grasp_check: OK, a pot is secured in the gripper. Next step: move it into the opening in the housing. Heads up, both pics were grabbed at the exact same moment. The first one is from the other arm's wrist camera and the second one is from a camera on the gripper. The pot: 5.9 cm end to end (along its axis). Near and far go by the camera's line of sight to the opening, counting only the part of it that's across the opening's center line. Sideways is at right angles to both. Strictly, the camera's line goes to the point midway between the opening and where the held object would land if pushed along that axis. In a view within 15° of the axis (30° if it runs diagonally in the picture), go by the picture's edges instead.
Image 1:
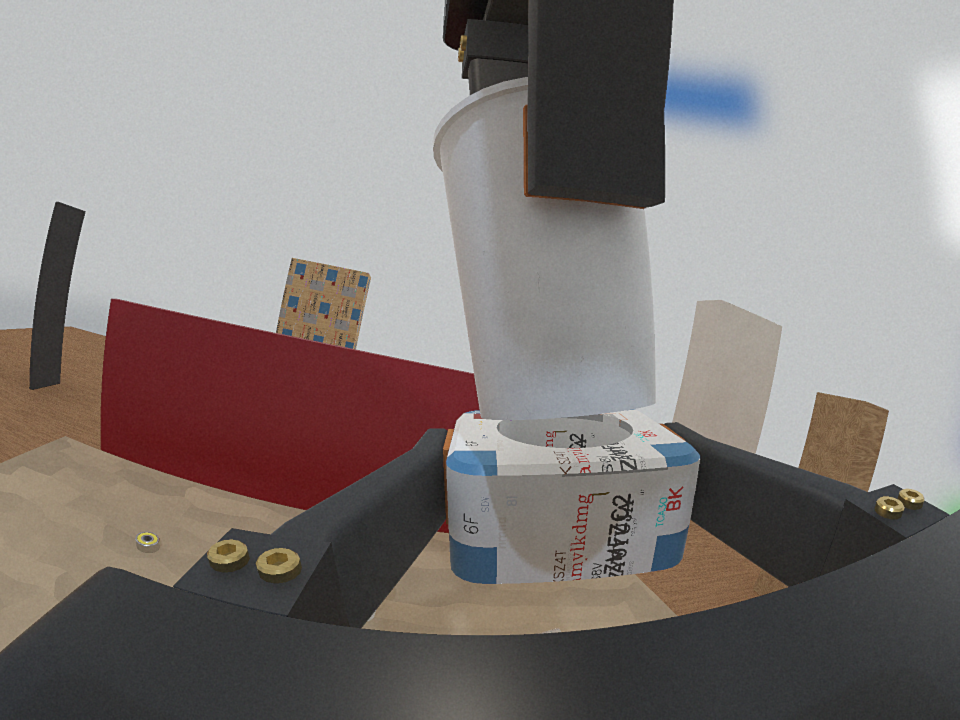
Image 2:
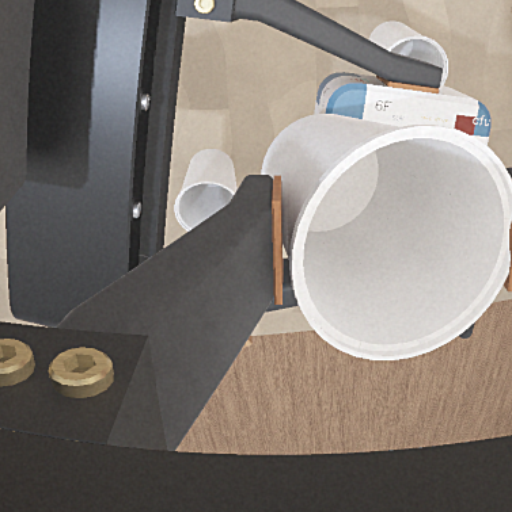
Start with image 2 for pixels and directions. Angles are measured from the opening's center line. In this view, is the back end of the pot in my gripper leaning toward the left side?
No
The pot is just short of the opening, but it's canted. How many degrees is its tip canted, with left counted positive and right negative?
+11°
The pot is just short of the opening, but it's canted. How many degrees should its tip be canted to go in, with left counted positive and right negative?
-11°
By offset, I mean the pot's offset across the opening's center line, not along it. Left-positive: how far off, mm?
20 mm
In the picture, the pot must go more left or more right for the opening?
More right
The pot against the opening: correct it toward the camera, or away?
away
